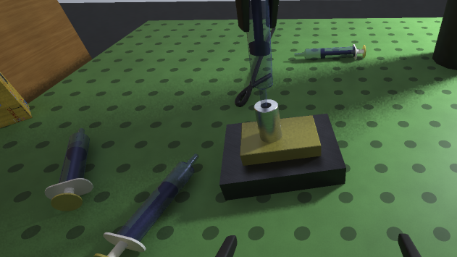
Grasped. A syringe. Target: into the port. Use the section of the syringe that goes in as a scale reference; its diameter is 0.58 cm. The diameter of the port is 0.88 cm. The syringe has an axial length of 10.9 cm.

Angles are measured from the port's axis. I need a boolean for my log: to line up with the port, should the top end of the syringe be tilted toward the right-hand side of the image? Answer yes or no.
no

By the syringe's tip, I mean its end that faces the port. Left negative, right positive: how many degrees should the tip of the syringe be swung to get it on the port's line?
5.1°

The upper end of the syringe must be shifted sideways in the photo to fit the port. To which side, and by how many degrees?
Left, 5.1°

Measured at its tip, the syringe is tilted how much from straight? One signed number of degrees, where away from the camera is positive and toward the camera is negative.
-3.2°

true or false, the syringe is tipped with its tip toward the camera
true

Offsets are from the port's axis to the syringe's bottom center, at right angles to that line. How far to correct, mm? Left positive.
-1.5 mm
